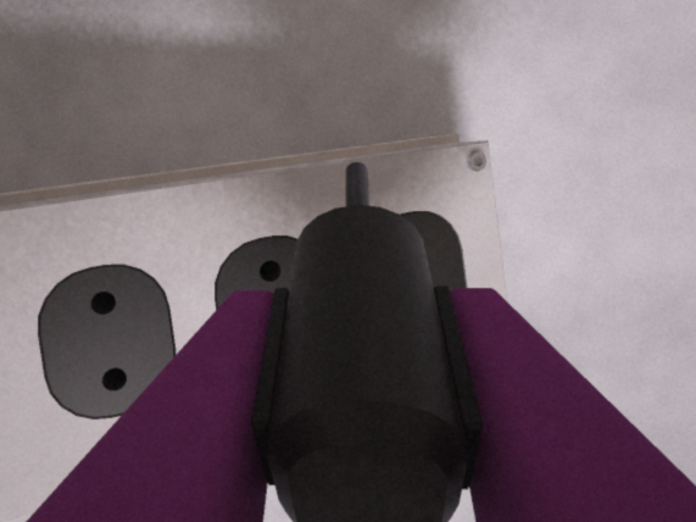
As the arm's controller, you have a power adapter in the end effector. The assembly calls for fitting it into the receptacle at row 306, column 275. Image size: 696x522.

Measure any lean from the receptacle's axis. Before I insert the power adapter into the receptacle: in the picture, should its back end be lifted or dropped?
Lifted
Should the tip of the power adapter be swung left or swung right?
It should be swung left.
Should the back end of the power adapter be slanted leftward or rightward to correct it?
It should be slanted rightward.
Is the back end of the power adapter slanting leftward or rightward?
It slants leftward.
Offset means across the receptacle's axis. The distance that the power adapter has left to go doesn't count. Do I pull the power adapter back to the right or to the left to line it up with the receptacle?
left
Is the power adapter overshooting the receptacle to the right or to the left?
right
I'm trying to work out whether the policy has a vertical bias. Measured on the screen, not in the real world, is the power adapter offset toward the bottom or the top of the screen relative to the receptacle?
Top
